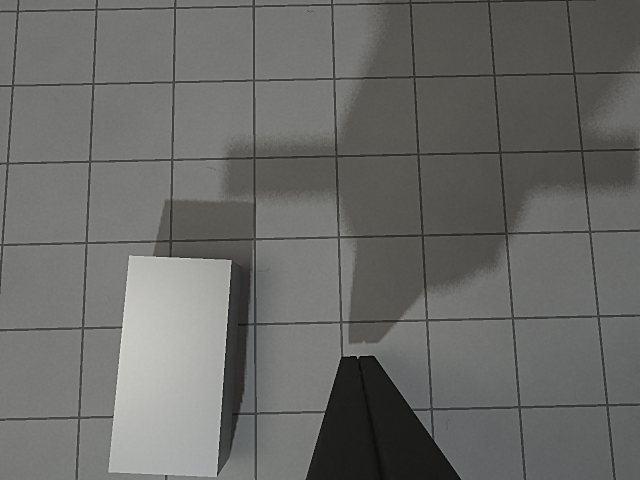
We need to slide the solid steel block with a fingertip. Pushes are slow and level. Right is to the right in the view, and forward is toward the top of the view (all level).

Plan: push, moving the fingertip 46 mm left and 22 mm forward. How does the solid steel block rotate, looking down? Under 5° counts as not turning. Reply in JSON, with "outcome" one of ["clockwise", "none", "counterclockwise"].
{"outcome": "counterclockwise"}
